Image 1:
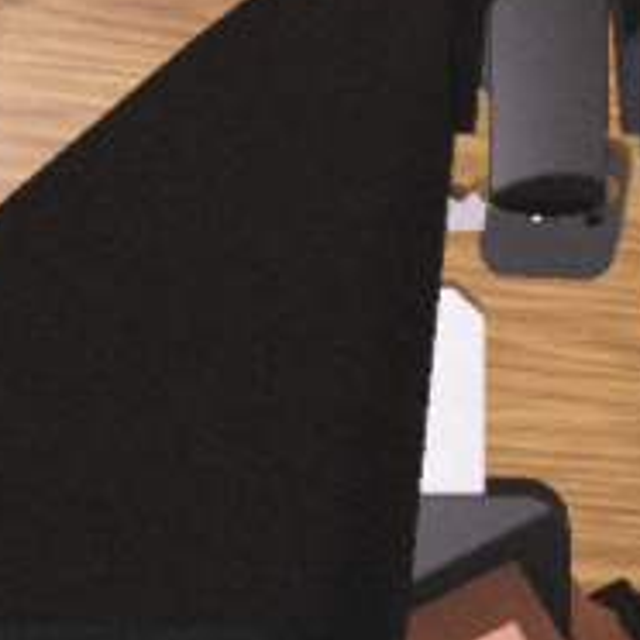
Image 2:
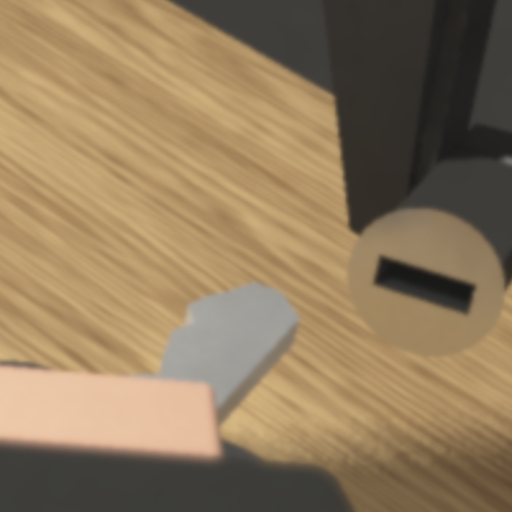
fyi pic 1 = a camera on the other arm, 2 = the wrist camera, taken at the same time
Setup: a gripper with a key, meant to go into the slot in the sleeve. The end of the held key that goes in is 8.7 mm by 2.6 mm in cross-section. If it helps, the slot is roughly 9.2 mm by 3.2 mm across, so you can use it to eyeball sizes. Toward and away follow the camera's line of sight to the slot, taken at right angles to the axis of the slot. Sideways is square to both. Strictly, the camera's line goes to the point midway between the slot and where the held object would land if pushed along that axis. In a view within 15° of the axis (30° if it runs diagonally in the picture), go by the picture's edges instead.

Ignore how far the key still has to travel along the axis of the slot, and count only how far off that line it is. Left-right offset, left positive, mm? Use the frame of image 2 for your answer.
9.8 mm
